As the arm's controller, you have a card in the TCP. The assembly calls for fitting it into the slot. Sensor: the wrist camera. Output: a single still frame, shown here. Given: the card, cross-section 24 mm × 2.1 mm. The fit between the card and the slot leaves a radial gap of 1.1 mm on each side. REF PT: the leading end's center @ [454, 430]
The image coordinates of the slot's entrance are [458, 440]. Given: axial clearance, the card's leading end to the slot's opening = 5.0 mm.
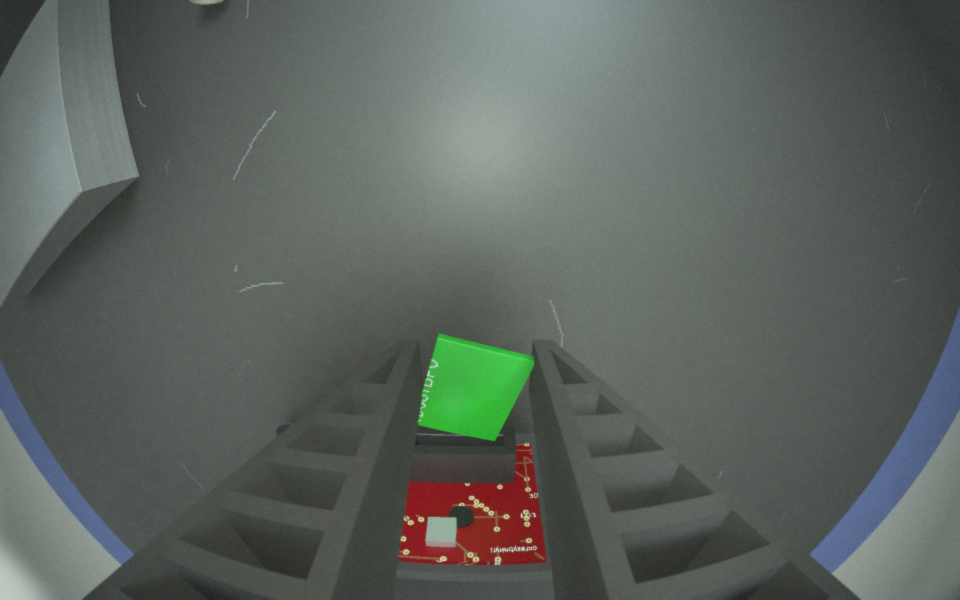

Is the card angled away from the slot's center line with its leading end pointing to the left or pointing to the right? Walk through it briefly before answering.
Leading end at [454, 430]
30 mm back along its center line: [485, 354]
If it were straight, that would be at [450, 341]
The difference has a component of 33.9 px to the right
At about 4.13 px/mm, that's 33.9 / 4.13 = 8.2 mm
Its back end leans asin(8.2 / 30) = 16° that way, so its leading end points to the left
=> Left

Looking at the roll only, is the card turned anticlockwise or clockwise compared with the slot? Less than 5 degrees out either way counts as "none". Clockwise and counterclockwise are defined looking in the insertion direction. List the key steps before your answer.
Across its leading end, its midline runs from [414, 421] to [494, 438]
Matched to the slot, that would run from [414, 421] to [494, 438]
So it's rolled about 0°
=> none

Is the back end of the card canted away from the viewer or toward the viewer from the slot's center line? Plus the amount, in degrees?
8 degrees toward
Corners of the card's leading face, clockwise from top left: [414, 418], [494, 435], [494, 441], [413, 424]
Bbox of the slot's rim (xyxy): [414, 434, 503, 445]
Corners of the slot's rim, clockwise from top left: [416, 434], [502, 435], [503, 445], [414, 444]
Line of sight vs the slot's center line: 45 degrees
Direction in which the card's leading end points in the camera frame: [-0.28, 0.82, 0.49]
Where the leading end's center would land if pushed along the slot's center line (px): [455, 442]
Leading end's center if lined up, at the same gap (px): [458, 428]
